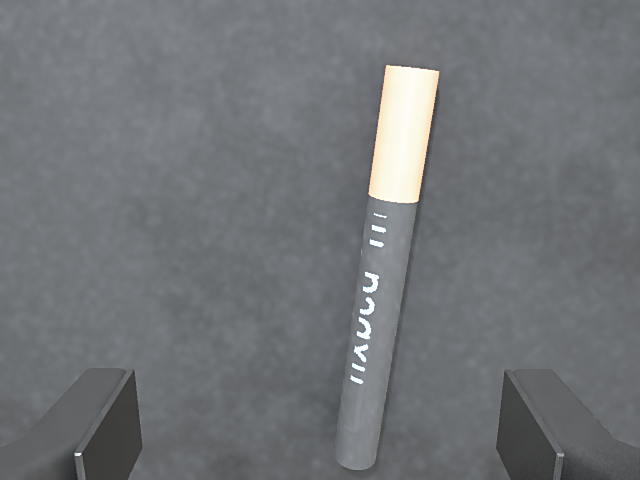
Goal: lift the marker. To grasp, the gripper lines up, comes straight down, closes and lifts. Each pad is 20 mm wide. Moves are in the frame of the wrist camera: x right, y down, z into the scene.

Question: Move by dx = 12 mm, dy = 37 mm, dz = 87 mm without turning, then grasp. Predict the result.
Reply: It's held firmly, and lifts cleanly.

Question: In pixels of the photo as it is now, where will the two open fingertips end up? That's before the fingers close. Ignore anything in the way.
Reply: [245, 437] and [456, 438]

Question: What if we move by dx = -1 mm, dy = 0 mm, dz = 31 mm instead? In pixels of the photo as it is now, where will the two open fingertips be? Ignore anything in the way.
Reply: [172, 374] and [459, 374]

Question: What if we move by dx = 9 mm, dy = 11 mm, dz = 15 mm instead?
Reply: [196, 433] and [517, 434]

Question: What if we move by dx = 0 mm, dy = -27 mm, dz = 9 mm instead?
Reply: [152, 281] and [486, 282]

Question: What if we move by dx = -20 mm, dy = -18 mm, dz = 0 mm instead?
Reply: [49, 324] and [410, 325]

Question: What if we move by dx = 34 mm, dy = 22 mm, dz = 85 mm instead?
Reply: [305, 398] and [518, 398]

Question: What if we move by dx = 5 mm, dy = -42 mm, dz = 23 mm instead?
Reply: [186, 221] and [489, 222]

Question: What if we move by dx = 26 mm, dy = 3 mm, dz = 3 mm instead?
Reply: [258, 416] and [610, 417]

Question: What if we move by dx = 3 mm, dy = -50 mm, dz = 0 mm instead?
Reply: [152, 180] and [512, 181]
